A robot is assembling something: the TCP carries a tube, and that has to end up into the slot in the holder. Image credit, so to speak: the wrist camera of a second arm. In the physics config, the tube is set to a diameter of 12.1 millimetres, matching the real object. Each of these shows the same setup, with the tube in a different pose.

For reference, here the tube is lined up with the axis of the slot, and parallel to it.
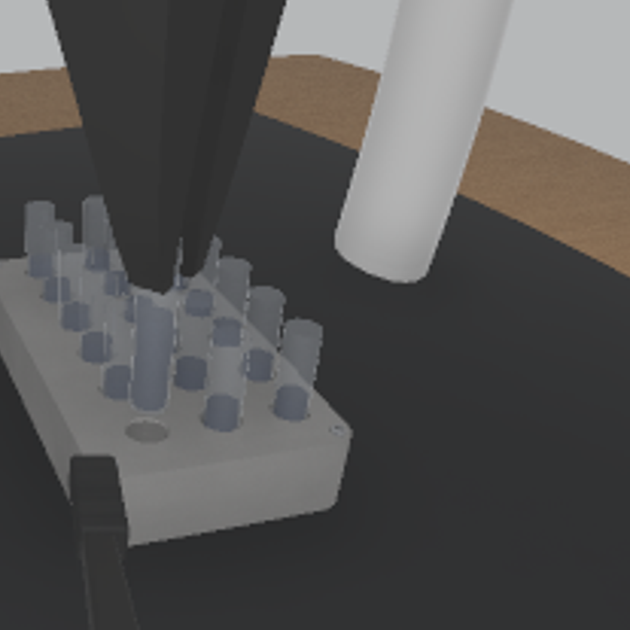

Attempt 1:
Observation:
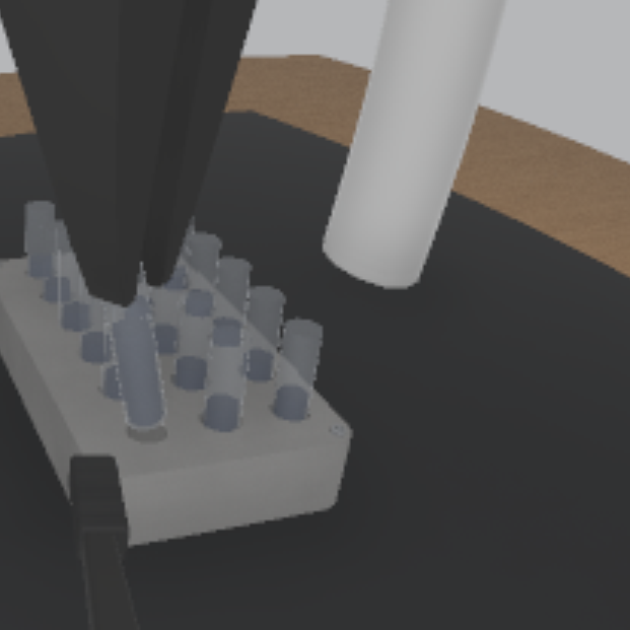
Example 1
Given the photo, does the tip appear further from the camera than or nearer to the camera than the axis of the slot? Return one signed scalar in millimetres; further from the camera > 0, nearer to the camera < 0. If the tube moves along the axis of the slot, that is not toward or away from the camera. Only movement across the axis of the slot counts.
-13.3
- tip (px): (146, 419)
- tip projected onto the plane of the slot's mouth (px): (143, 455)

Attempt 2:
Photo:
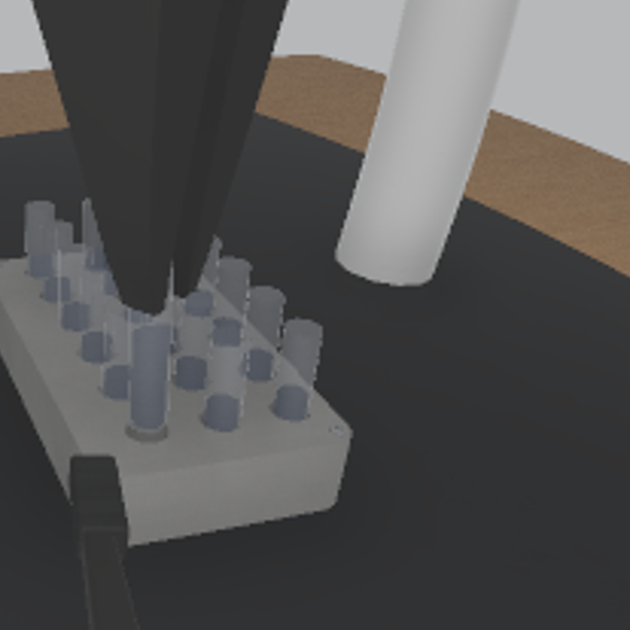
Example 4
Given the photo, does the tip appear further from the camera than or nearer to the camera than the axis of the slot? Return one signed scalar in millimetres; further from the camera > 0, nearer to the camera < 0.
+0.1
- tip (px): (147, 423)
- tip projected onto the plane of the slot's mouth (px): (147, 430)

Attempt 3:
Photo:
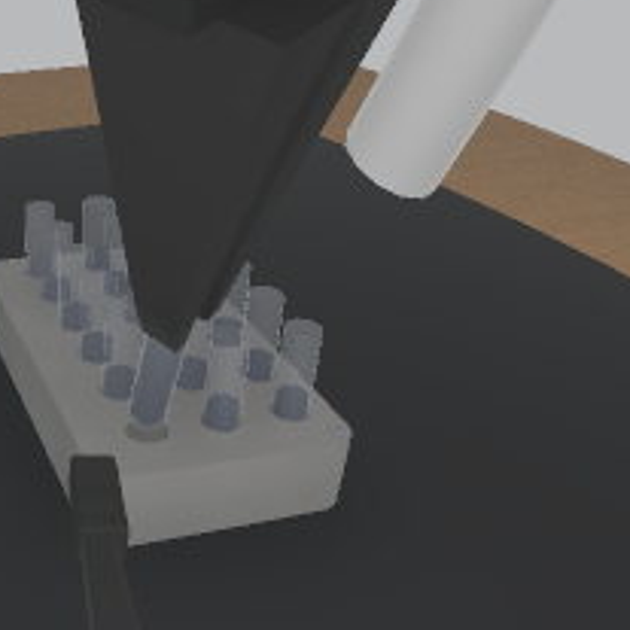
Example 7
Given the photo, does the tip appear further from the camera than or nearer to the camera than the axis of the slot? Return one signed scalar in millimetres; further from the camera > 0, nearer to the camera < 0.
+2.3
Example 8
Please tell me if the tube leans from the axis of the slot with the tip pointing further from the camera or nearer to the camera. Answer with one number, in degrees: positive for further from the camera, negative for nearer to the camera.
+18
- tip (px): (146, 415)
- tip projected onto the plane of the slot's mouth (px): (145, 426)

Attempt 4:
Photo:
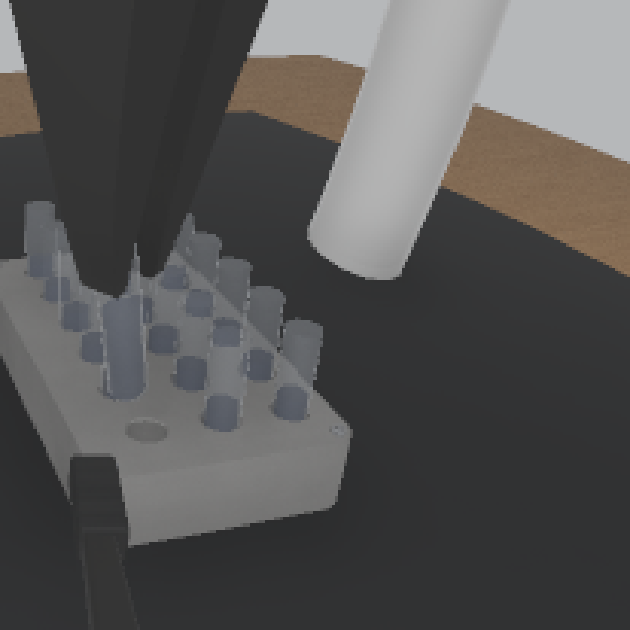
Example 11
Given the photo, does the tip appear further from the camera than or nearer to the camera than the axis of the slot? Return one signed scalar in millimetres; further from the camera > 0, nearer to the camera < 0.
+1.4
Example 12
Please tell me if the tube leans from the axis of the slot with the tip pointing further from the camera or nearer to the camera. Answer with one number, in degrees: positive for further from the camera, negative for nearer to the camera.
+13
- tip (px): (128, 388)
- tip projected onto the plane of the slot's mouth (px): (126, 426)

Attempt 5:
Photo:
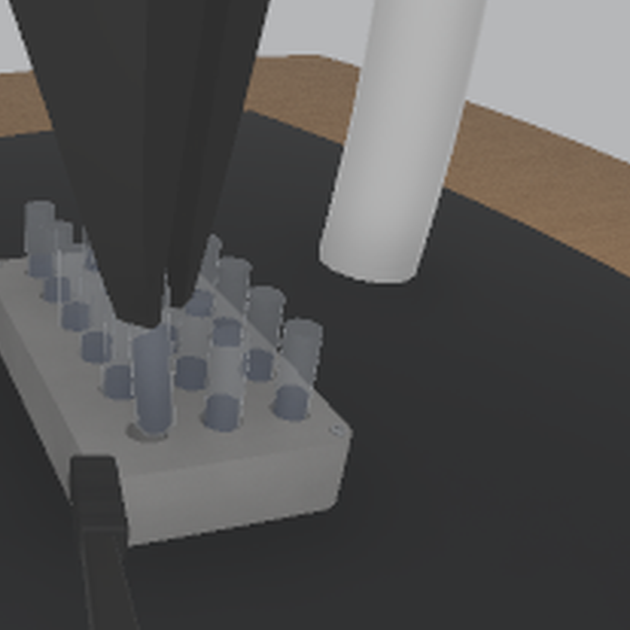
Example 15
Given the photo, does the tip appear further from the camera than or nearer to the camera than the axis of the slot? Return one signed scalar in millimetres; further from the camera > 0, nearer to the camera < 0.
+1.5
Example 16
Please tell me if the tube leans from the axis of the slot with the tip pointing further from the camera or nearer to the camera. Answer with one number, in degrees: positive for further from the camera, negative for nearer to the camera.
+7
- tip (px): (155, 425)
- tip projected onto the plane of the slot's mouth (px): (154, 428)

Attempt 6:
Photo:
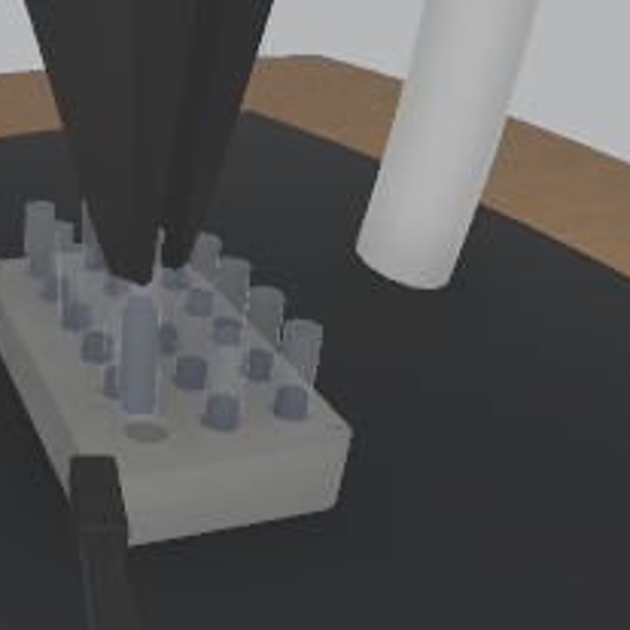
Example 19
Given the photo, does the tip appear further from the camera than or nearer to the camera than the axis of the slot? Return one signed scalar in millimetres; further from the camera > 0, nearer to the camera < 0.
-5.7
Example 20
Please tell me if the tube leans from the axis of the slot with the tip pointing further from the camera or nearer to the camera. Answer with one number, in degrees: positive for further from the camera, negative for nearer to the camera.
-13
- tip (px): (137, 411)
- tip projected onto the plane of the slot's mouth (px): (135, 439)
